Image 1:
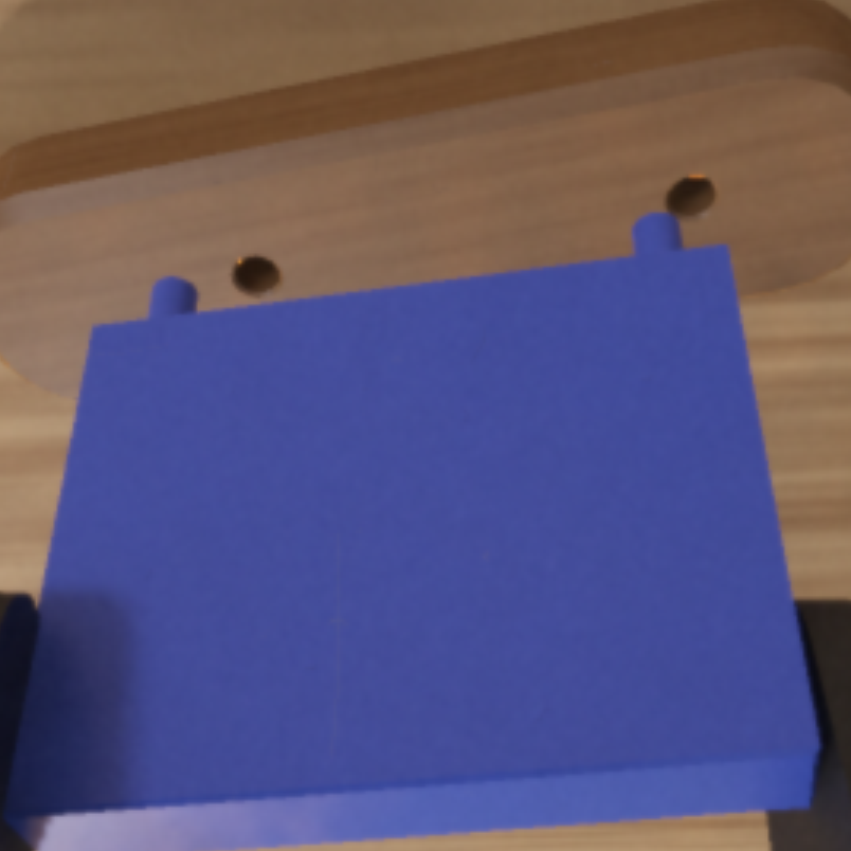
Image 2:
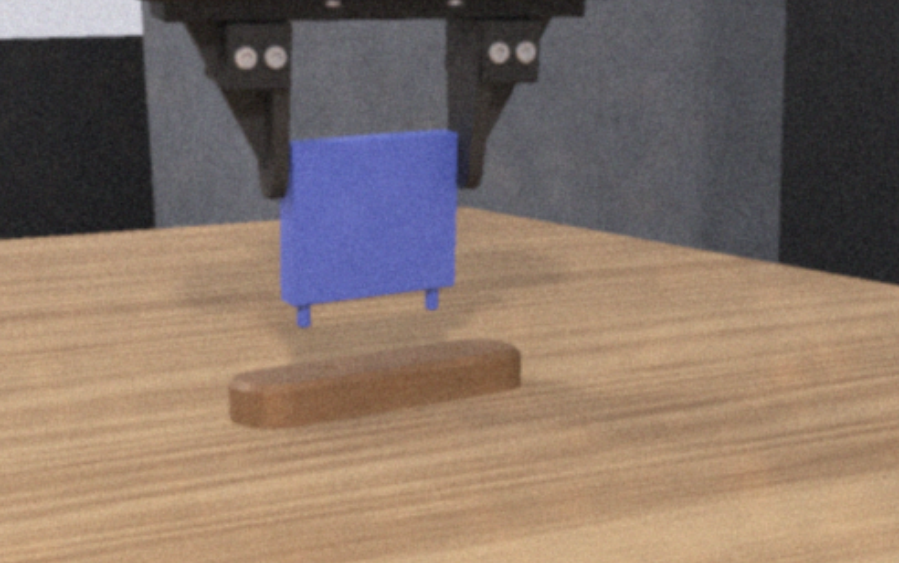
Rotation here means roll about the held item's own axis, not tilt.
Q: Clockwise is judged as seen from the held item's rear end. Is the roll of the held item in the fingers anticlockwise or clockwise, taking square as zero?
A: Anticlockwise
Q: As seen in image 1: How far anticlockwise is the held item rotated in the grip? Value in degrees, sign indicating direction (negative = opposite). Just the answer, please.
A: 11
